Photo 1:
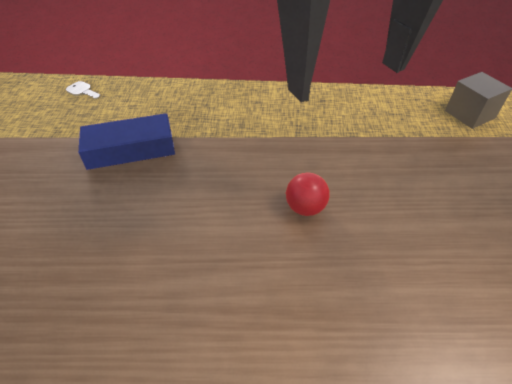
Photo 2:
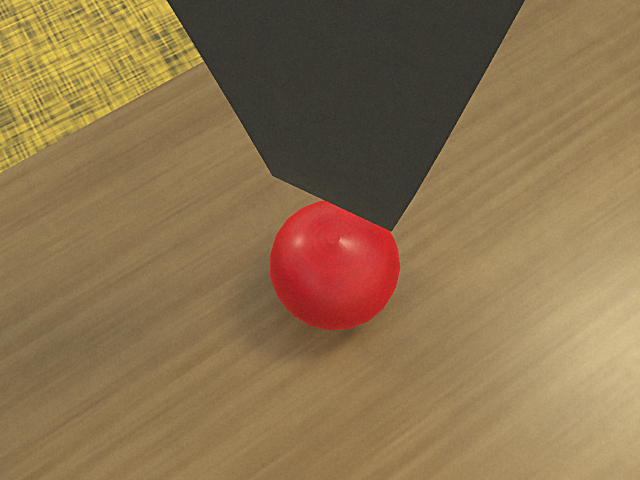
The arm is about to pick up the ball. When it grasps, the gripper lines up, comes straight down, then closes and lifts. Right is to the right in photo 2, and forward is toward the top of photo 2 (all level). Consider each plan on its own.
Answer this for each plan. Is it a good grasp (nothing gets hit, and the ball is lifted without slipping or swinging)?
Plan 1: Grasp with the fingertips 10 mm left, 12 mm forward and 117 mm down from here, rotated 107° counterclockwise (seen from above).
Yes
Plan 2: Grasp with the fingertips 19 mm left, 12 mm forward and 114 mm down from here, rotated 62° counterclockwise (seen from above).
Yes
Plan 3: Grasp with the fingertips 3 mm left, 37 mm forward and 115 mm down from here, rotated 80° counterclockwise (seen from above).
No
